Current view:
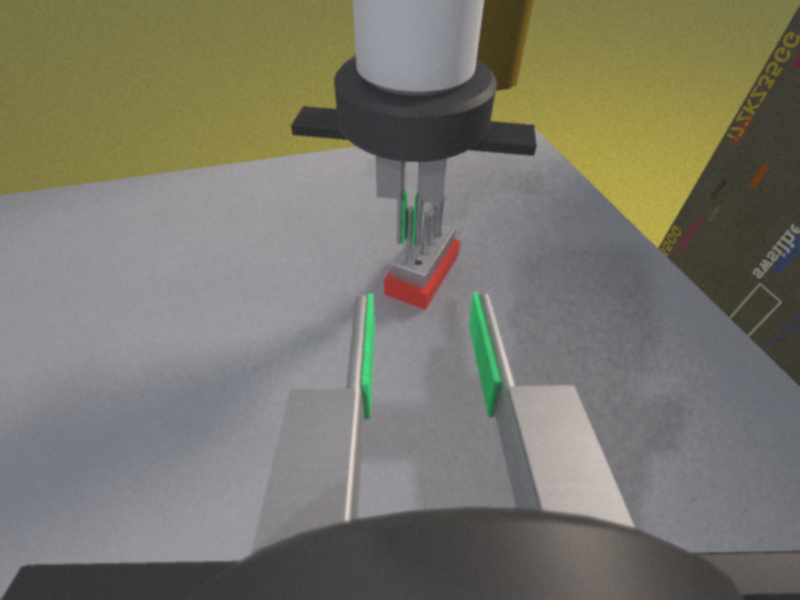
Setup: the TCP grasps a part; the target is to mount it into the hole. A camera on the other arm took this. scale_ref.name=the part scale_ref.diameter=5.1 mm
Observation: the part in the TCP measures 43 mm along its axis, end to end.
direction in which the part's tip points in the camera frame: [-0.01, 0.66, 0.75]
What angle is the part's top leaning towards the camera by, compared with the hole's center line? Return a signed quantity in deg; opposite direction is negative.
0
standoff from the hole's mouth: 0 mm
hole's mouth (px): (418, 261)
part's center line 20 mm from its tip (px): (409, 237)
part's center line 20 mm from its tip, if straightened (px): (409, 237)
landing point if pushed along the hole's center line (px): (408, 261)
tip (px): (408, 261)
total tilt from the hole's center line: 0 deg
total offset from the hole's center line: 6 mm
